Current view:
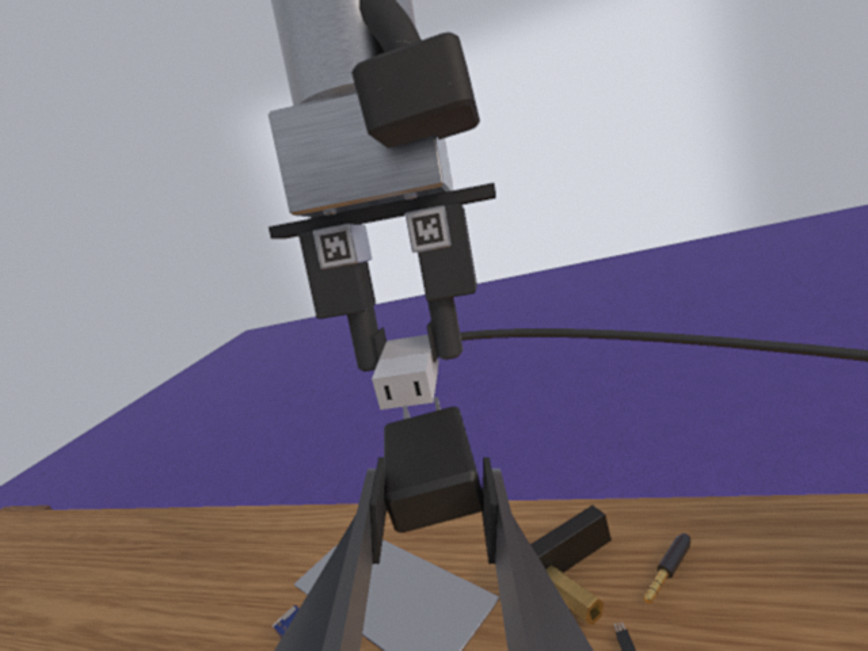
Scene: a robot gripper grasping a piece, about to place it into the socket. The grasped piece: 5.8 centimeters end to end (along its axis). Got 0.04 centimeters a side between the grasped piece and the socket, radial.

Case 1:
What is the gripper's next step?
Swing the piece's rear end 9 degrees left and 4 degrees away from the camera, pivoting on its tip. Roll it 3 degrees clockwise, as seen from its rear end. Shift the piece 9.2 mm left. Then guide it straight in.

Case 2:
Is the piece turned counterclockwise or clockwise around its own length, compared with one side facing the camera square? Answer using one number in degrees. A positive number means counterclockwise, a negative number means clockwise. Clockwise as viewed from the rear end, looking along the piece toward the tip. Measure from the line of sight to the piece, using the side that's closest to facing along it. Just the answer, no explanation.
7

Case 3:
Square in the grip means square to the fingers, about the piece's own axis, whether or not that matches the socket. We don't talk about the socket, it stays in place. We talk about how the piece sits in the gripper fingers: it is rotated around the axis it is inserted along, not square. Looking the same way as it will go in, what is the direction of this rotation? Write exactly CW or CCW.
CCW

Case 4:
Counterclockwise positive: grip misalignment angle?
+14°
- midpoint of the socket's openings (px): (402, 390)
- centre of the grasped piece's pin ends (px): (422, 407)
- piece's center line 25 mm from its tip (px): (427, 442)
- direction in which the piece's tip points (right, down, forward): [-0.09, -0.35, 0.93]
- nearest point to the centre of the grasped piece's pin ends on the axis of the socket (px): (399, 401)
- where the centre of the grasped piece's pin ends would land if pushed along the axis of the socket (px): (424, 396)
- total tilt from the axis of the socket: 10 degrees
